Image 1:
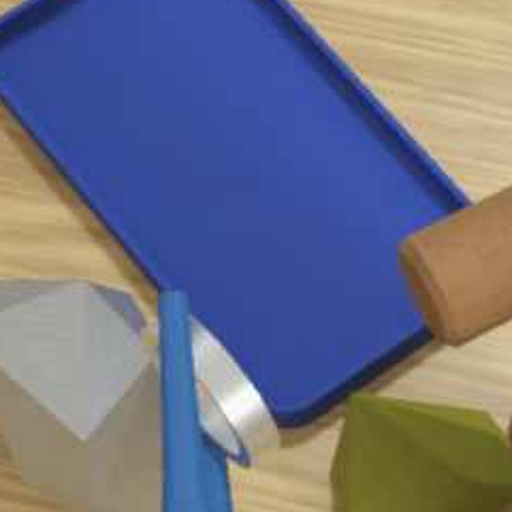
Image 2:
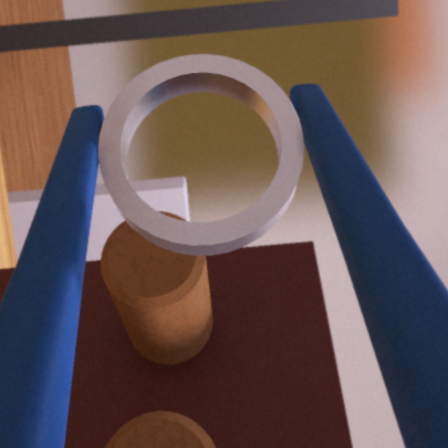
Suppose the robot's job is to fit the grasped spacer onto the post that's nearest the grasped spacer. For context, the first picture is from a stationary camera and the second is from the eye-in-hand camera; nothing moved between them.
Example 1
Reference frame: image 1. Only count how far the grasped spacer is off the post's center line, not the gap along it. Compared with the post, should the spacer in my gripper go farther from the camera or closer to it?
It should go farther from the camera.
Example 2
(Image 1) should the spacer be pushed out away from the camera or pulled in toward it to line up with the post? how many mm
pushed out away from the camera, 14.5 mm
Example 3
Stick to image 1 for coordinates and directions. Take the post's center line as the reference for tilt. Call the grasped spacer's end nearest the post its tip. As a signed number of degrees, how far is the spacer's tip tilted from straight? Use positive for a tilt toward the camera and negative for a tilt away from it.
-6°
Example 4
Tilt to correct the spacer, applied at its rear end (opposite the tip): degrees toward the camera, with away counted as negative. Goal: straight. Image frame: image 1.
-6°
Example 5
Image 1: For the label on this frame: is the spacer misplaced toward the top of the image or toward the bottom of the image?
Top
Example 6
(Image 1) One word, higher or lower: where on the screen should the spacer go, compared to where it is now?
lower
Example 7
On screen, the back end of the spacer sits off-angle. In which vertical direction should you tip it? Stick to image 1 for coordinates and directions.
Up
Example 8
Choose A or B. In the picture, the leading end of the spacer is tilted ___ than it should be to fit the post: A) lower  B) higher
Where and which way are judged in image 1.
B
